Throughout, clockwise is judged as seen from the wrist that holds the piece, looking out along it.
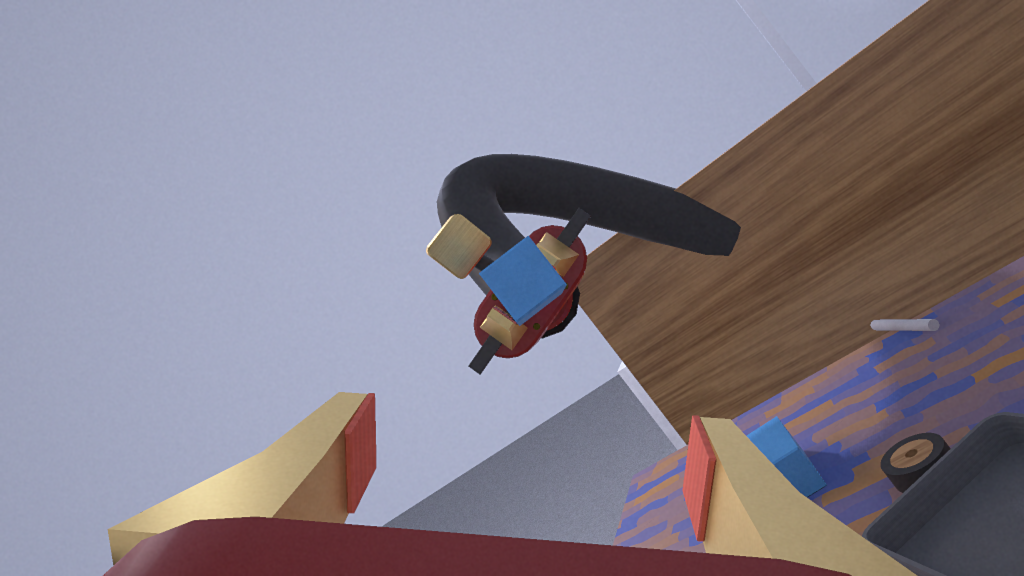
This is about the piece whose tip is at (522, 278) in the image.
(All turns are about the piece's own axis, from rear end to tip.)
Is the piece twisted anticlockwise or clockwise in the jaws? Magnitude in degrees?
anticlockwise, 17.2°
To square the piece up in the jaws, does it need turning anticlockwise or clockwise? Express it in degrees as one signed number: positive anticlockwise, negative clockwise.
-17.2
